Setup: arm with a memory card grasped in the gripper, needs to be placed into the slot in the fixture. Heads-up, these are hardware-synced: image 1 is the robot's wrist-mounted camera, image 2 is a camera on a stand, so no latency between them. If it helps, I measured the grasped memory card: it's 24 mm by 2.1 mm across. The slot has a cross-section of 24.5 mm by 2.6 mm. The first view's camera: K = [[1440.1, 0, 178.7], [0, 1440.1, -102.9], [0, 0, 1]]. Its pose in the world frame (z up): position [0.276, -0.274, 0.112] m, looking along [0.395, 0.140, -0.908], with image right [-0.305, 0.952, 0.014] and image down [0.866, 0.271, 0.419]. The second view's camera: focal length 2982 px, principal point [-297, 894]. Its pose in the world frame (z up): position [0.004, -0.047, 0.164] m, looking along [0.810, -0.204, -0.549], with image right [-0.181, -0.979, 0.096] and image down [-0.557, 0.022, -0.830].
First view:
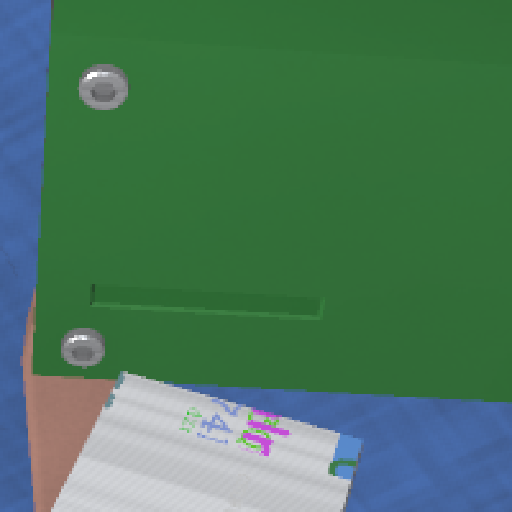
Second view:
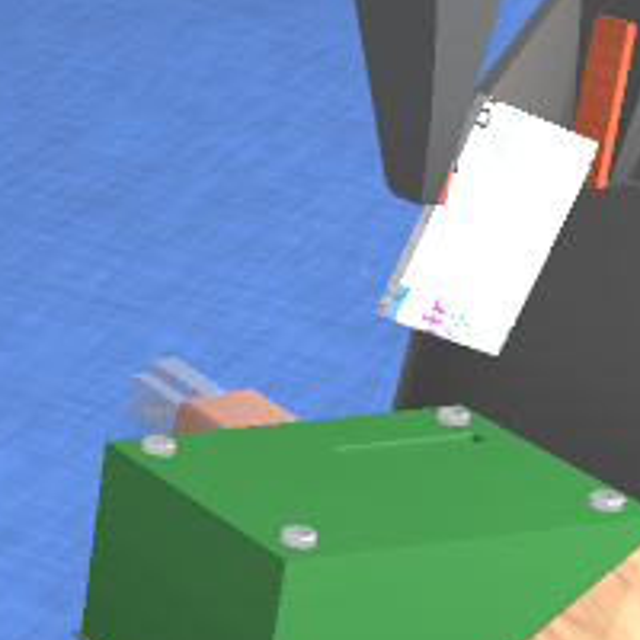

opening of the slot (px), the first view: [207, 302]
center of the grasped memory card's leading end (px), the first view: [239, 411]
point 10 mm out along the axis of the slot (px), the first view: [209, 375]
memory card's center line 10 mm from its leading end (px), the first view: [206, 493]
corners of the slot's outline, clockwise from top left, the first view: [94, 286], [321, 300], [318, 318], [93, 304]
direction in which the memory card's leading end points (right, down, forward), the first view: [0.33, -0.44, 0.84]
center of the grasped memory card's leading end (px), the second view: [436, 335]
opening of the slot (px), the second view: [409, 444]
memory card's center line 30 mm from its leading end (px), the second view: [533, 133]
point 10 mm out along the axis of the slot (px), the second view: [421, 378]
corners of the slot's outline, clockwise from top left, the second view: [334, 448], [473, 433], [483, 439], [344, 454]
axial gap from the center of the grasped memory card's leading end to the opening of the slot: 18.0 mm
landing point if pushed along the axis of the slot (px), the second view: [414, 455]
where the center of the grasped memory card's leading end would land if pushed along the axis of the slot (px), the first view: [232, 274]
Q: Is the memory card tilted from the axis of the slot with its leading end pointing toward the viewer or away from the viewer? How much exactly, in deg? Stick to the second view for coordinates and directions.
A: toward, 12 degrees
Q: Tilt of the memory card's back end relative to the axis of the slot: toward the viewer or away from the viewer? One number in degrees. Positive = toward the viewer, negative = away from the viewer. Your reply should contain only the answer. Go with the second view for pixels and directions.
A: -12
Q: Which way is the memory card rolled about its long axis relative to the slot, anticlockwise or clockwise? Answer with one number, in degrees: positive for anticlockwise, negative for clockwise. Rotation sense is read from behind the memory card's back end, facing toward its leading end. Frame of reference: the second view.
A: 4
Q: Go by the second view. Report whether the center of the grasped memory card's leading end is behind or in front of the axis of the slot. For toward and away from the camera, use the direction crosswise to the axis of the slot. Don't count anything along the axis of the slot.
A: in front
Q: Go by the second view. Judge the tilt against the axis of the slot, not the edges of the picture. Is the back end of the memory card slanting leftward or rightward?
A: It slants rightward.
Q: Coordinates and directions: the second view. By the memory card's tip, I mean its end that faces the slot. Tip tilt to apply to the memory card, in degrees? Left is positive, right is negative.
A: -15°
